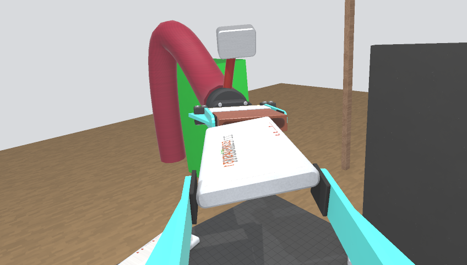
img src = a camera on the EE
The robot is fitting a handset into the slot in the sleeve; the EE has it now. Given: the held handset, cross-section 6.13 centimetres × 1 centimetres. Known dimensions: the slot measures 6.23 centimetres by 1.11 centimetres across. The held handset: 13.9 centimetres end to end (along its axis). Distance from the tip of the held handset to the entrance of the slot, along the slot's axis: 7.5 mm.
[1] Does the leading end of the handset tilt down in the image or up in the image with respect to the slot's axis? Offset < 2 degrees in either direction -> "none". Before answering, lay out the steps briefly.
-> Leading end at (238, 127)
50 mm back along its center line: (243, 141)
If it were straight, that would be at (251, 138)
The difference has a component of 3.2 px down in the image
At about 1.28 px/mm, that's 3.2 / 1.28 = 2.5 mm
Its rear end leans asin(2.5 / 50) = 3° that way, so its leading end points up in the image
=> up
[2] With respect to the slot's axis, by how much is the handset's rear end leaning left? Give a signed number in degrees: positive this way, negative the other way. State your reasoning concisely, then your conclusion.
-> Leading end at (238, 127)
50 mm back along its center line: (243, 141)
If it were straight, that would be at (251, 138)
The difference has a component of 8.0 px left
At about 1.27 px/mm, that's 8.0 / 1.27 = 6.3 mm
Its rear end leans asin(6.3 / 50) = 7° that way, so its leading end points right
=> 7
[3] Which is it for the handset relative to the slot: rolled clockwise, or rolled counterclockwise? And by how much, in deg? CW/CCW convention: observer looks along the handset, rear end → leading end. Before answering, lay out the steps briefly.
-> Across its leading end, its midline runs from (207, 133) to (269, 121)
Matched to the slot, that would run from (207, 128) to (269, 125)
So it's rolled about 9° counterclockwise
=> counterclockwise, 9 degrees
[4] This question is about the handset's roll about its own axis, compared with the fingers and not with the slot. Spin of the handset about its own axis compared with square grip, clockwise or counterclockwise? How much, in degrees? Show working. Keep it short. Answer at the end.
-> Across its leading end, its midline runs from (207, 133) to (269, 121)
Square in the fingers, that would run from (207, 128) to (269, 125)
So it's rolled about 9° counterclockwise
=> counterclockwise, 9 degrees
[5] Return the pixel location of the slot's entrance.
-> (254, 125)
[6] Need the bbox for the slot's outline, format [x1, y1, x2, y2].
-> [222, 117, 284, 132]
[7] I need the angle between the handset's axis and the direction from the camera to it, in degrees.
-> 13 degrees
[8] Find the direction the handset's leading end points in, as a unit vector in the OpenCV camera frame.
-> [-0.05, -0.23, 0.97]
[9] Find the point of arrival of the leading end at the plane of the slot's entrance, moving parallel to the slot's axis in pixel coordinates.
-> (236, 125)
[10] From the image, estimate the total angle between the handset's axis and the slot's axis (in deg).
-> 8 degrees
